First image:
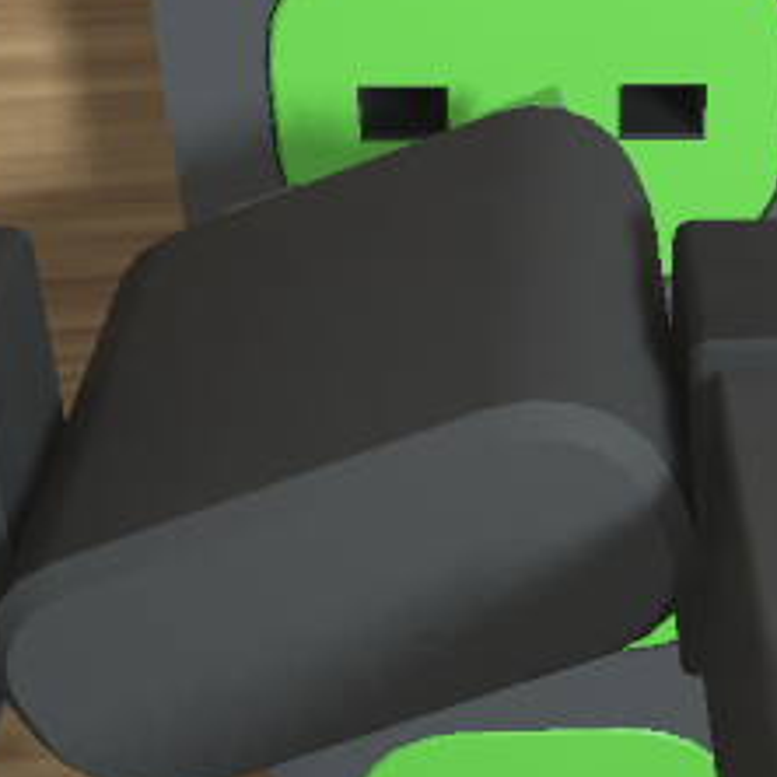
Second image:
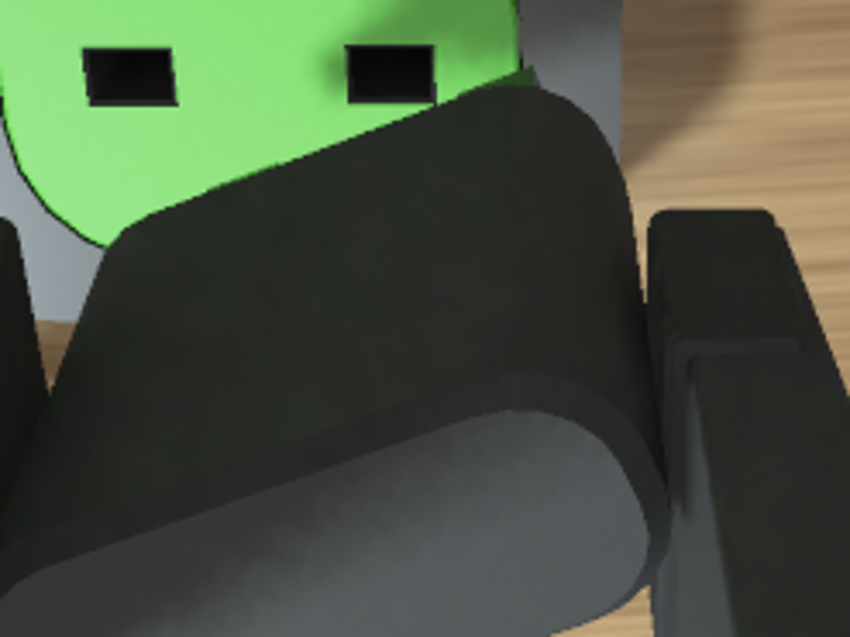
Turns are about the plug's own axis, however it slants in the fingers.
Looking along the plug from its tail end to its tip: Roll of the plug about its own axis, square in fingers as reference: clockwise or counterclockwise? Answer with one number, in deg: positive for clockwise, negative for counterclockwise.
-22
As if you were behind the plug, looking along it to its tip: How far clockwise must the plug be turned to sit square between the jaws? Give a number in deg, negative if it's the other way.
22
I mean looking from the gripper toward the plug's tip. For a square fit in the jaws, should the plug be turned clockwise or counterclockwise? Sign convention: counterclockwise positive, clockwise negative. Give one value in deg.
-22
